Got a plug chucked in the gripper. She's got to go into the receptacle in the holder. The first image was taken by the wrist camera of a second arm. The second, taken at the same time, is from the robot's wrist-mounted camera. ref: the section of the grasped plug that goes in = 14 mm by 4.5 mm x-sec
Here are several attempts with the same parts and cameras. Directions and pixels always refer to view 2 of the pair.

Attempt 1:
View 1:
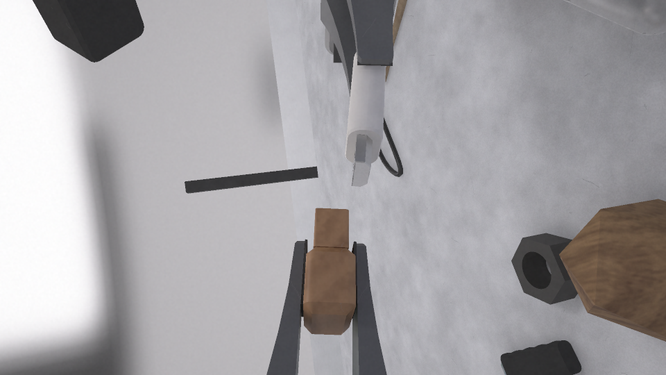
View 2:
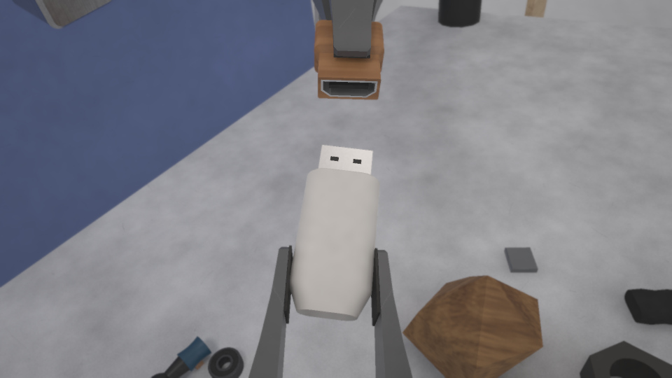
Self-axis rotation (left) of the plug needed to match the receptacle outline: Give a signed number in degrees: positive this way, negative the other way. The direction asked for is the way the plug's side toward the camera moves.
1.1
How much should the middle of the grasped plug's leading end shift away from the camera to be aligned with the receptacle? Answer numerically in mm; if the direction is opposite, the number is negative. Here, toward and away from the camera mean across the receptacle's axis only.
-8.1
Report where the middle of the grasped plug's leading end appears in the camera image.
(346, 151)
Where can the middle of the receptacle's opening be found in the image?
(348, 88)
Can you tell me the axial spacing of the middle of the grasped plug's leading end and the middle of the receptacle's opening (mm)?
16.2 mm

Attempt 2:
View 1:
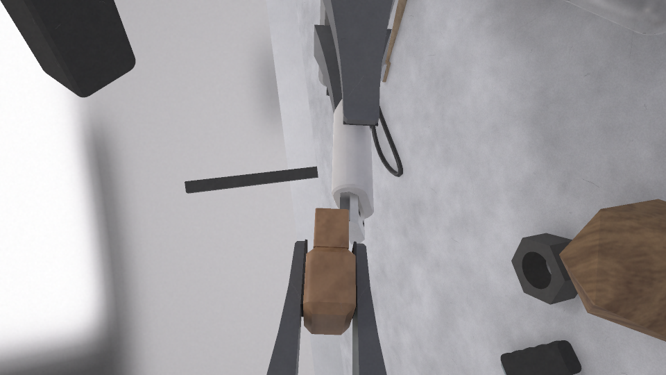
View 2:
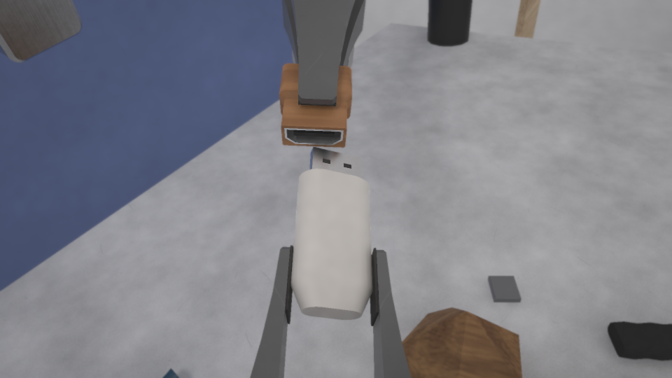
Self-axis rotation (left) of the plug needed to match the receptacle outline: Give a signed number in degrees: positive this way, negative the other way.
16.7
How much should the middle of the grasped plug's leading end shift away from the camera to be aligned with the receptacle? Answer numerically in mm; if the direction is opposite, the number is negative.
-6.5
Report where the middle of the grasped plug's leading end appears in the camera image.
(334, 156)
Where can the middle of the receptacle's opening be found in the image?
(313, 136)
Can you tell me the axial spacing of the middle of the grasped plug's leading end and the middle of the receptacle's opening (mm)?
1.2 mm

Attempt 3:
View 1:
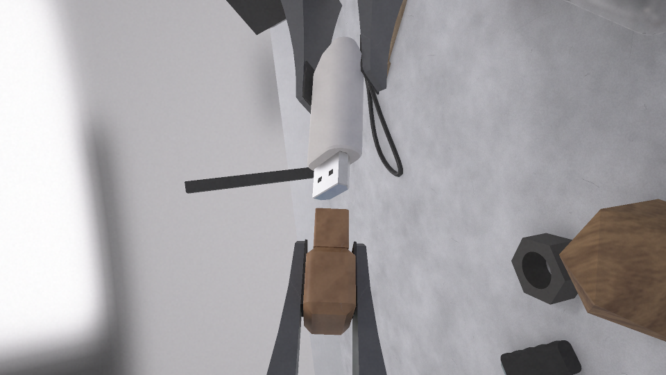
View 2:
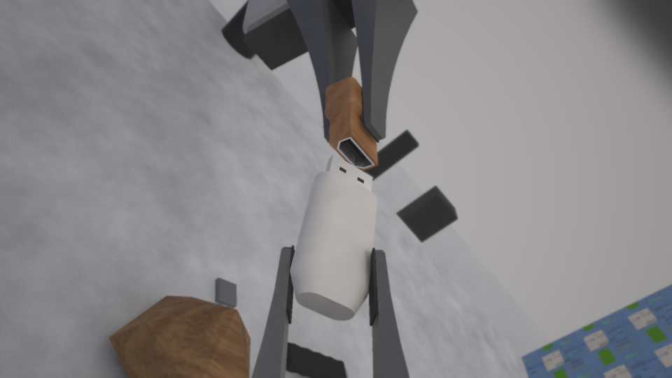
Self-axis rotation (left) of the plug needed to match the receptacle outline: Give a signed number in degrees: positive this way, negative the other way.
-26.6
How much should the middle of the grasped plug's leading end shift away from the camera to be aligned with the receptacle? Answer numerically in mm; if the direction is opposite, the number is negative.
2.8
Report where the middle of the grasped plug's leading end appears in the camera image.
(349, 169)
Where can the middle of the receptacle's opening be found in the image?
(354, 154)
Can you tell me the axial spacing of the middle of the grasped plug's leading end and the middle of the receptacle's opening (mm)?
7.9 mm

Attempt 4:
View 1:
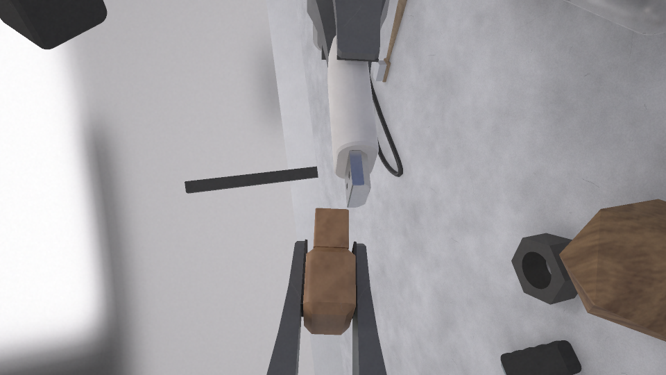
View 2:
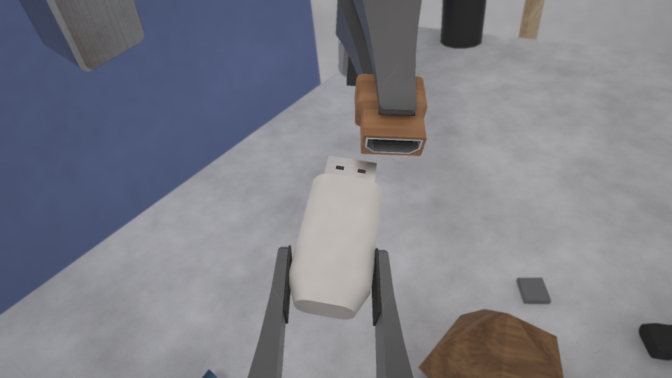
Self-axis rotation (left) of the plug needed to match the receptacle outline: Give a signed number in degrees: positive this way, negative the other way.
0.0
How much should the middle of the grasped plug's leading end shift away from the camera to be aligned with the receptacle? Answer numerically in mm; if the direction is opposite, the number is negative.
-4.5
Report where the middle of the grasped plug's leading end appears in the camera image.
(352, 163)
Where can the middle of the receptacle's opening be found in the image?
(392, 146)
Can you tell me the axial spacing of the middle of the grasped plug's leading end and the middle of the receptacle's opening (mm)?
2.2 mm

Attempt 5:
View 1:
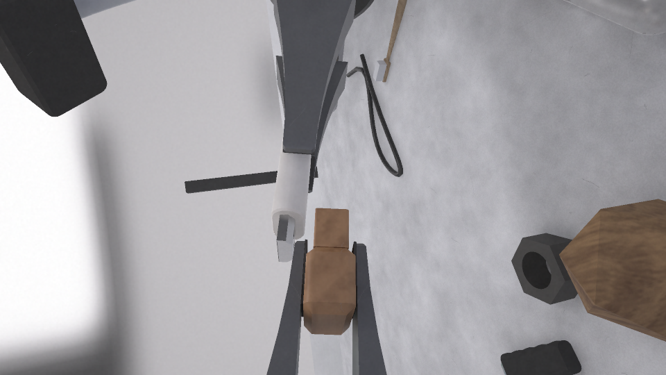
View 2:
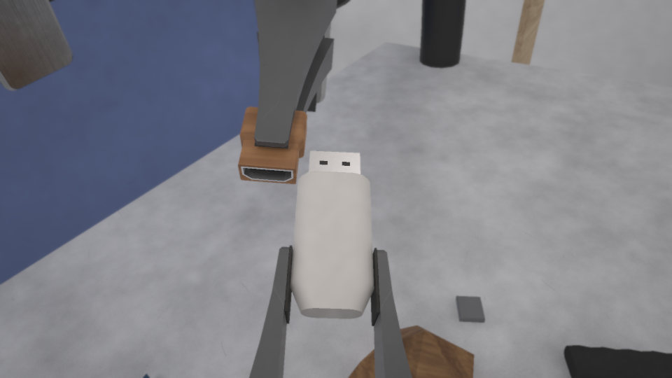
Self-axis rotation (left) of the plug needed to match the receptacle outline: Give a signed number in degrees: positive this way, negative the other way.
-0.7
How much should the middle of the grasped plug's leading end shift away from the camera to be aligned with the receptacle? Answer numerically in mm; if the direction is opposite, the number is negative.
14.1
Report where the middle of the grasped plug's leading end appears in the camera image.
(334, 156)
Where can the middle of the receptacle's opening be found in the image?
(267, 174)
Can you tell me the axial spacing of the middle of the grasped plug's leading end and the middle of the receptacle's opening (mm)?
1.0 mm
